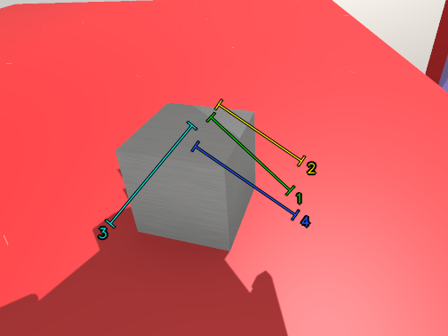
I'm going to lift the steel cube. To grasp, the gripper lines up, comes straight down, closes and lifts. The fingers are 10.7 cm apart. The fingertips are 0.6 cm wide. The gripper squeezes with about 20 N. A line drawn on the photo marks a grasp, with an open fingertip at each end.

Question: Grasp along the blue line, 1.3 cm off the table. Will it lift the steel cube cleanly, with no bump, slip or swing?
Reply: No.
